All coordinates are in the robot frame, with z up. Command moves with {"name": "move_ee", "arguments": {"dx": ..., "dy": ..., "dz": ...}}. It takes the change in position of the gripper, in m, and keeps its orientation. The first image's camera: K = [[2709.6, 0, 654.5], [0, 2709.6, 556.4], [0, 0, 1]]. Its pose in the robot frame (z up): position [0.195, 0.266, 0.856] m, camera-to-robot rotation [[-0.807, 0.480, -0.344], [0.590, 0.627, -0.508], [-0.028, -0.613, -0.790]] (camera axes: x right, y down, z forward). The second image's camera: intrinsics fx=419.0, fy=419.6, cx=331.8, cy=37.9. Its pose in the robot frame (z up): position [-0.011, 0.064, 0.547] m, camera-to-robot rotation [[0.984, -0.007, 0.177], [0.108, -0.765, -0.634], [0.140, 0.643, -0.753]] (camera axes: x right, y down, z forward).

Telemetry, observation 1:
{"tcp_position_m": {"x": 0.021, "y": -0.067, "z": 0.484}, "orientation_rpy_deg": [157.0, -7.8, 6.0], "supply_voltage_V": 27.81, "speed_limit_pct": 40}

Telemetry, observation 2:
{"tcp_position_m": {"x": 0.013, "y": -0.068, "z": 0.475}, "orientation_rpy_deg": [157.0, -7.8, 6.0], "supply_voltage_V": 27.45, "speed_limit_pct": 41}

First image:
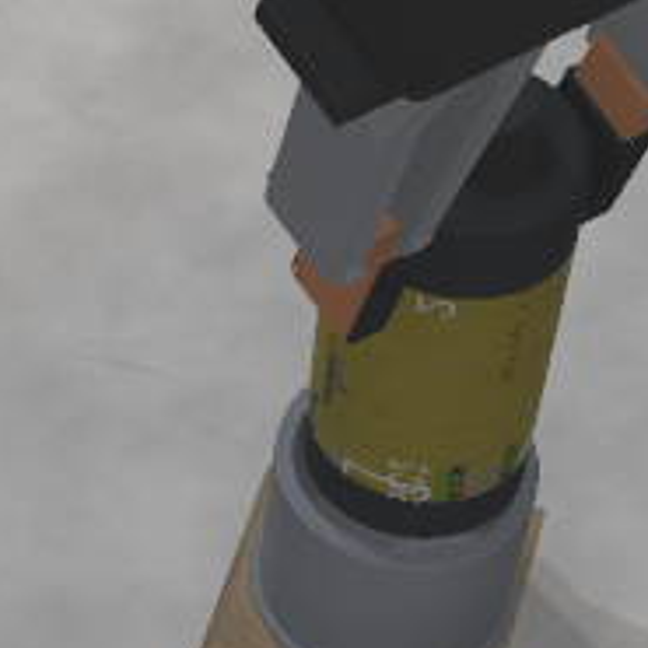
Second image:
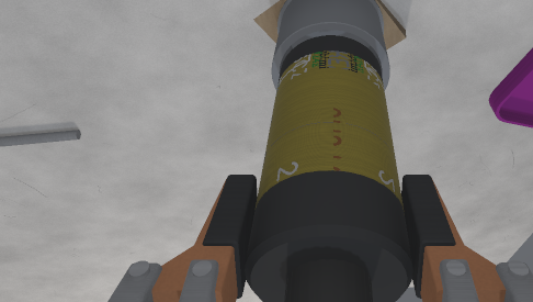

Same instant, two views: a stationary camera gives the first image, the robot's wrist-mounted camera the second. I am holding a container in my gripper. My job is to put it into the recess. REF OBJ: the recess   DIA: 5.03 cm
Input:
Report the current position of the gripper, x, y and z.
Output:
{"x": 0.013, "y": -0.068, "z": 0.475}

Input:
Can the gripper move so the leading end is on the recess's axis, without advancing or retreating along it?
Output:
{"name": "move_ee", "arguments": {"dx": 0.000, "dy": -0.001, "dz": 0.000}}
